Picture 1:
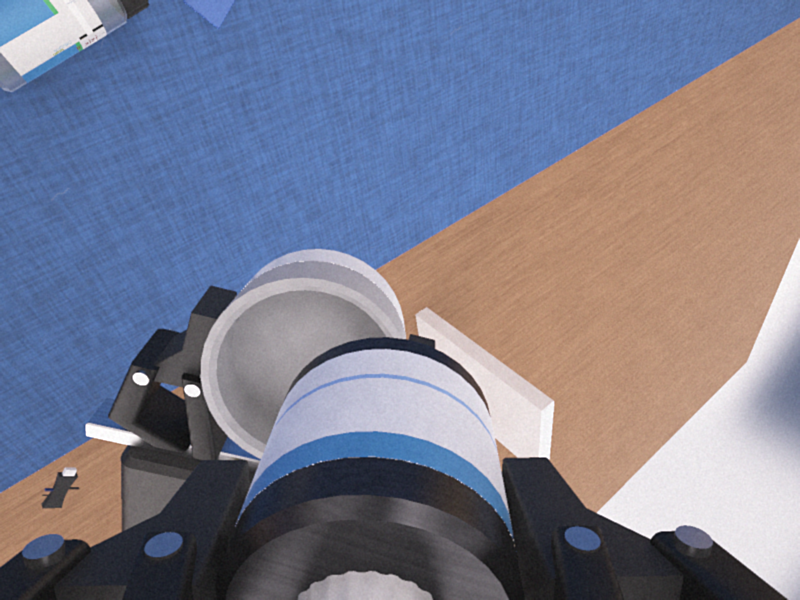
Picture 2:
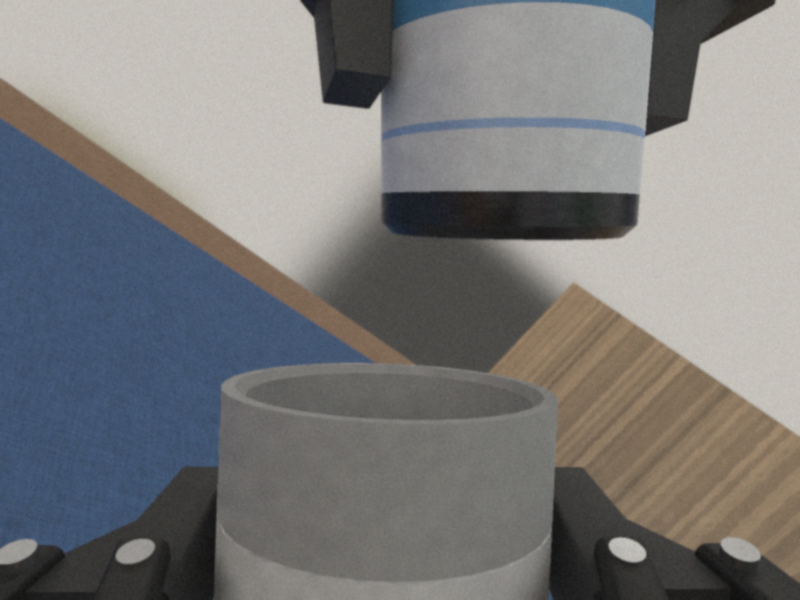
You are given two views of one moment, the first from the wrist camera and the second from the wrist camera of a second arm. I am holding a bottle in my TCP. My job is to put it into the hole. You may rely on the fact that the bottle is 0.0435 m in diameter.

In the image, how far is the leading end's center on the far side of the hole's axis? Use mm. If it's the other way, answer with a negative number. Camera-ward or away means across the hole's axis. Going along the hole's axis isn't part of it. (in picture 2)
9
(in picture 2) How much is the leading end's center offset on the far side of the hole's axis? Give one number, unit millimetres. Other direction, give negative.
9
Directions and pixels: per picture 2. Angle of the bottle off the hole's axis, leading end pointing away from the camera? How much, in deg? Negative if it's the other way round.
8.6
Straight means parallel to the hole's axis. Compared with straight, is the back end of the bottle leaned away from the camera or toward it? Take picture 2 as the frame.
Toward the camera
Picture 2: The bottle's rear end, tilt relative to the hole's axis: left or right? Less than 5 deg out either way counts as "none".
none
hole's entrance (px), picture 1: (306, 378)
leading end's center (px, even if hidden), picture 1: (386, 423)
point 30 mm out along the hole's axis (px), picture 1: (288, 440)
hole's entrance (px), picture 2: (390, 385)
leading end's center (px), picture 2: (503, 233)
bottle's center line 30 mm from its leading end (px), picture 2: (510, 54)
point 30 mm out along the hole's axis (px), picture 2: (397, 203)
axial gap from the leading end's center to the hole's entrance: 26 mm
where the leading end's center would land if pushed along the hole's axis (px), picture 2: (497, 382)
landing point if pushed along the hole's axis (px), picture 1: (384, 371)
